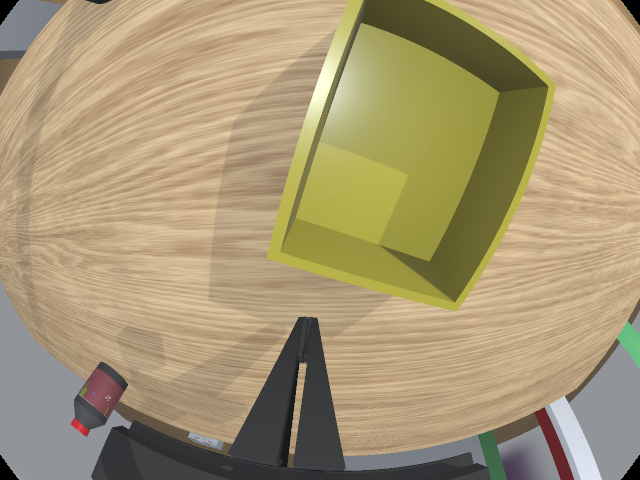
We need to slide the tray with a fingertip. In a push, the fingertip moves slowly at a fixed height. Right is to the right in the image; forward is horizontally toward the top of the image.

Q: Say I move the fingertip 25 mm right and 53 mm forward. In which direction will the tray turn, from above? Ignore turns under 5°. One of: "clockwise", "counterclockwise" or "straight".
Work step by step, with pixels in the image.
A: The push goes from [308, 321] to [366, 230].
In the image, it goes mostly up.
The center of mass is at [414, 147].
The push's line passes through the center of mass.
Pushing up, through the center of mass, slides it with almost no turn.
Answer: straight
